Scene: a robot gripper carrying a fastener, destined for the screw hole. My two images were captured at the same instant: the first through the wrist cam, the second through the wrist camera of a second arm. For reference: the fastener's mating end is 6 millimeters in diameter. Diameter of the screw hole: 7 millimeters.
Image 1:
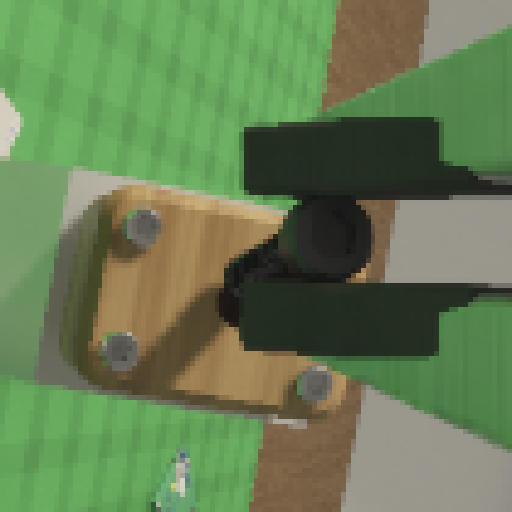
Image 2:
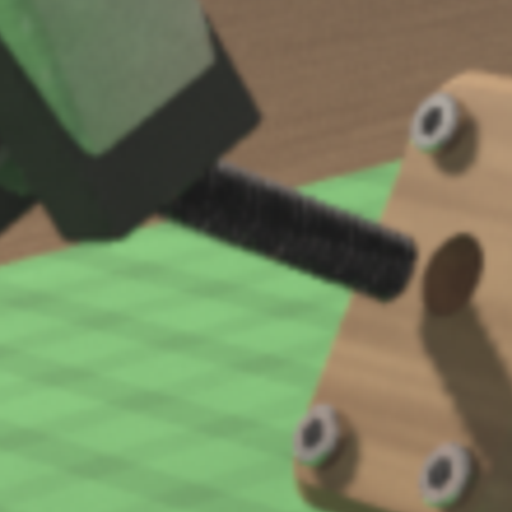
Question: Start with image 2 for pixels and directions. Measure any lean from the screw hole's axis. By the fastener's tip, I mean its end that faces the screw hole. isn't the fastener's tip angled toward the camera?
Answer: yes
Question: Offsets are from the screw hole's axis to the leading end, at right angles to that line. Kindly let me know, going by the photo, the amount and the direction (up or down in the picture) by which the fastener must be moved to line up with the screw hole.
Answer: Up, 1.4 mm
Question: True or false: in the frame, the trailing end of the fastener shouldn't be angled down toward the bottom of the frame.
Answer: True
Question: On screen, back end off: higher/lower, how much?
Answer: Lower, 2°
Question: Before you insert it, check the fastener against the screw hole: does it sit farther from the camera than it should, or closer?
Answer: Farther
